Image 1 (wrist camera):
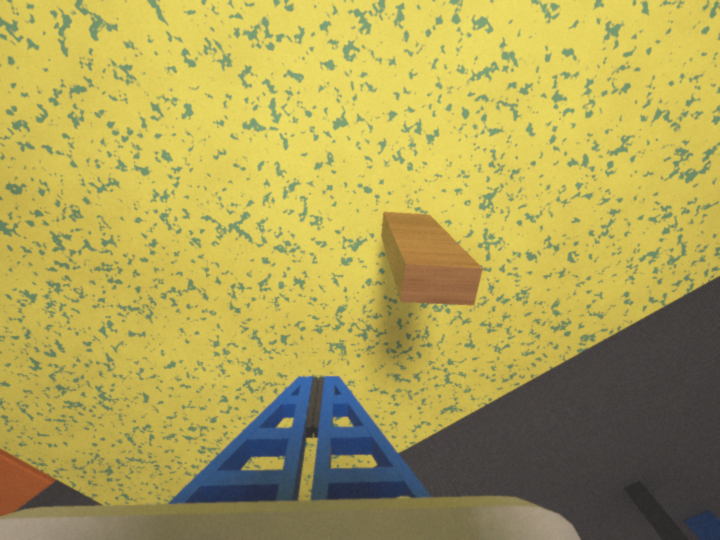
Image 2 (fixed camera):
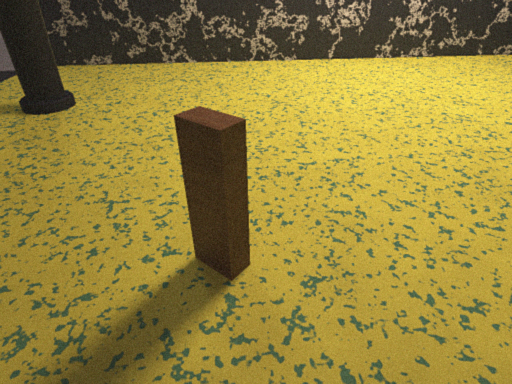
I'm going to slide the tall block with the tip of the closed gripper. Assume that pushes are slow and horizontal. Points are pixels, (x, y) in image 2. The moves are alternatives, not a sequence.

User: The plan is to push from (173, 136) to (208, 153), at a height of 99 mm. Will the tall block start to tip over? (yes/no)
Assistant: yes

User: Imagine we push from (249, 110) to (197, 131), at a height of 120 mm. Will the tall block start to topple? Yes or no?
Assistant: Yes
